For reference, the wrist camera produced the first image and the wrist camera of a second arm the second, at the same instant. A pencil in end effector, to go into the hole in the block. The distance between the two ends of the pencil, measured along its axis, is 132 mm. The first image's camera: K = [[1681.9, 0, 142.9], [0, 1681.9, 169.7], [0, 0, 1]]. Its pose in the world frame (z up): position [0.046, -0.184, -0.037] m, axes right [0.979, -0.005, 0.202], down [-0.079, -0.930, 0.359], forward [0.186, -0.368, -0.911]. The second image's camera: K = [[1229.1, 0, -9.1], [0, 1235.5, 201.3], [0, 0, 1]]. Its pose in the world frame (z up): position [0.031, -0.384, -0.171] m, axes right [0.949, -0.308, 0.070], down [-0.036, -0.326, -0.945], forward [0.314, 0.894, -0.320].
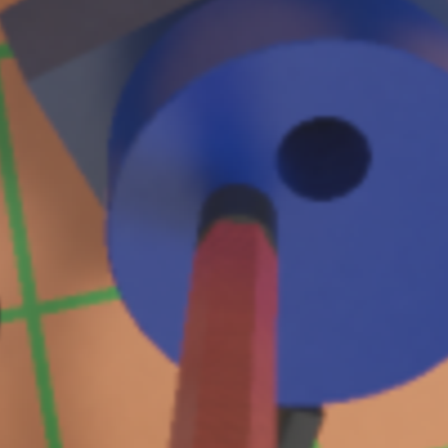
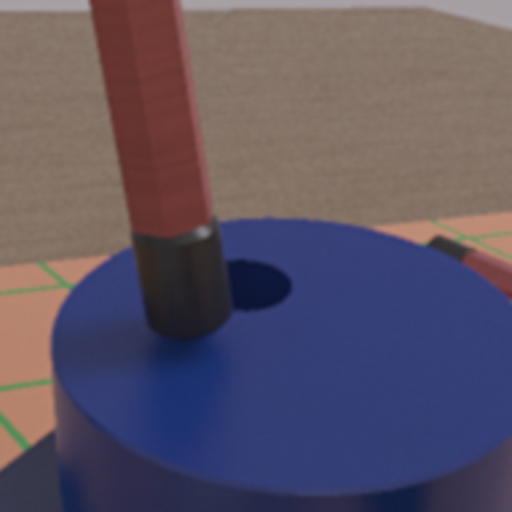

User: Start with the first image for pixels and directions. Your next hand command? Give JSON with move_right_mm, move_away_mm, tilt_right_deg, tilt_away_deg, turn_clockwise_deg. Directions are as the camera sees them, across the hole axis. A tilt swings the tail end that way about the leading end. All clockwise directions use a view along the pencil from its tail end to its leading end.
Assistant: {"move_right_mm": 11.8, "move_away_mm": -5.2, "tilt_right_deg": 4, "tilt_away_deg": 9, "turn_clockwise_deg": 0}

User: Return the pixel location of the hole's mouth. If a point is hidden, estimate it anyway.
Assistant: (323, 159)

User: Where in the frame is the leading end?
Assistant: (238, 217)

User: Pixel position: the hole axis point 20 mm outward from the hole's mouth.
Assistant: (341, 237)

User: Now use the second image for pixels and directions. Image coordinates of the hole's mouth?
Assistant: (242, 284)

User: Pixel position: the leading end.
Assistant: (190, 322)

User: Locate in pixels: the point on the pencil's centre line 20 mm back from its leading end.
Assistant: (162, 162)

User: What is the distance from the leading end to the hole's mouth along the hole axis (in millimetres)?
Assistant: 1.9

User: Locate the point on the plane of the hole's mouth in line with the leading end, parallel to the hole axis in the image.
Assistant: (190, 336)

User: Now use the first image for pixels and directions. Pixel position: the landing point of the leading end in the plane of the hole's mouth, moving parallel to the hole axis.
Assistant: (237, 210)
